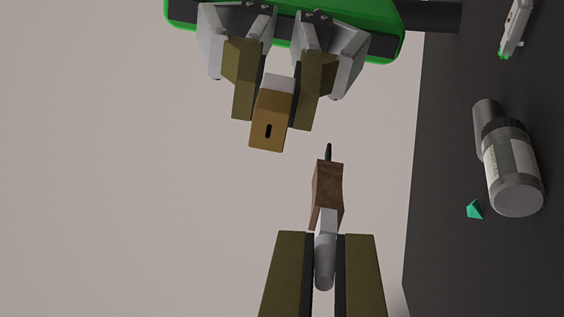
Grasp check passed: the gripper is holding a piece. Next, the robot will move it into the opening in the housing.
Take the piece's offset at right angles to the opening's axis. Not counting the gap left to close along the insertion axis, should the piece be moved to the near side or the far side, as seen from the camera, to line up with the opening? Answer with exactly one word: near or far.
near
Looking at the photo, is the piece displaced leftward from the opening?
No
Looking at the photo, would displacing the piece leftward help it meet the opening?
Yes
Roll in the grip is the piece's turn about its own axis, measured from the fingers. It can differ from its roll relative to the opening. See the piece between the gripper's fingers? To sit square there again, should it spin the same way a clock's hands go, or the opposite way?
It should spin the opposite way to a clock's hands, by 10°.
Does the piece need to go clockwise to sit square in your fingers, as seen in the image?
No
